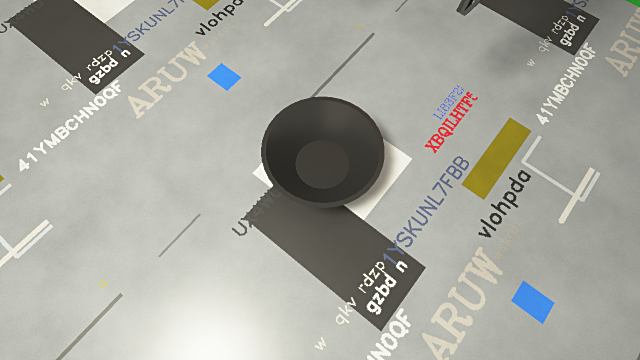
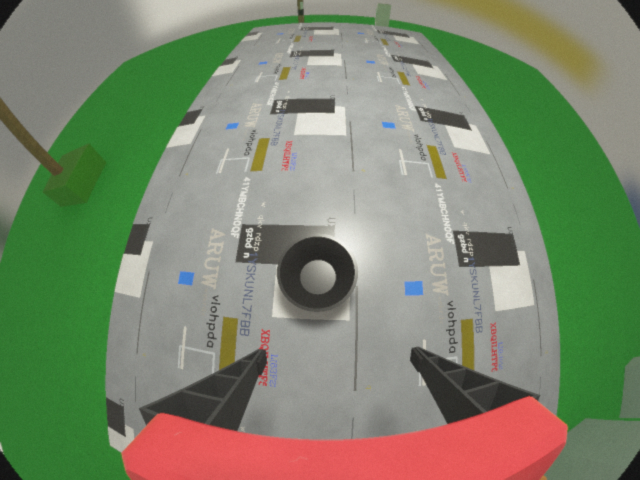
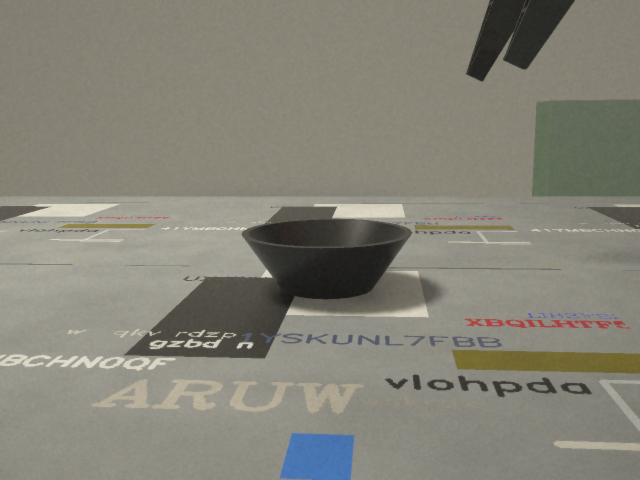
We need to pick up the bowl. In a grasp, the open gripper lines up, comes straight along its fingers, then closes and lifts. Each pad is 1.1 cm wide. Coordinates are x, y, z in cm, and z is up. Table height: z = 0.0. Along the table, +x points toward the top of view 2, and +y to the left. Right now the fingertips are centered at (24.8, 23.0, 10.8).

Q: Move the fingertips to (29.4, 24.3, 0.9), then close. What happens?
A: A finger catches its edge, and pushes it aside.

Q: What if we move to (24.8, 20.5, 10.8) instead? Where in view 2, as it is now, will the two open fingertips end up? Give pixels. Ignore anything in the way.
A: (304, 358) and (442, 349)

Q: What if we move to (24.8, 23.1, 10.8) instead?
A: (266, 356) and (409, 354)
